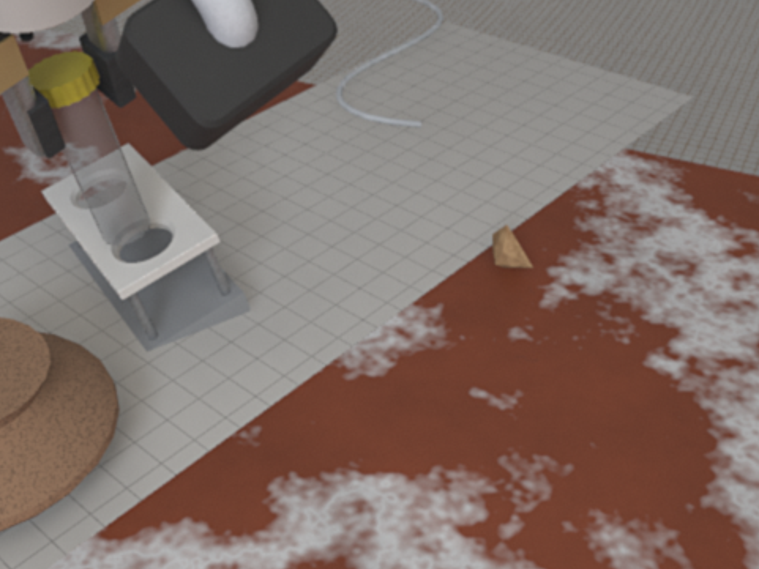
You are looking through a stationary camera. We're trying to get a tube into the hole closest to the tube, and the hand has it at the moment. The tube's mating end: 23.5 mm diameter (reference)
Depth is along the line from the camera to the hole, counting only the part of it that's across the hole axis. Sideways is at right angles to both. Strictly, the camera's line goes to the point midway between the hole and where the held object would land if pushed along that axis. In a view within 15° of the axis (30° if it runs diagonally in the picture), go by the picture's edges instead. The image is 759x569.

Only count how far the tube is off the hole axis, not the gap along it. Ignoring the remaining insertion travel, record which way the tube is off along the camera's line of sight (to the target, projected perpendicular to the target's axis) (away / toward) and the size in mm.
Away, 5.0 mm

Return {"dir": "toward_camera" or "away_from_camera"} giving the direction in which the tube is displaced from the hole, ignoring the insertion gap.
{"dir": "away_from_camera"}

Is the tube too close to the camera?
No.

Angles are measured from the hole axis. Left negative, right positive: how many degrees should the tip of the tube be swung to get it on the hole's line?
2°

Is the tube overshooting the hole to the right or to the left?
left

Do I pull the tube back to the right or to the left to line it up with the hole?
right

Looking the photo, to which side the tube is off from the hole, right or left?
Left
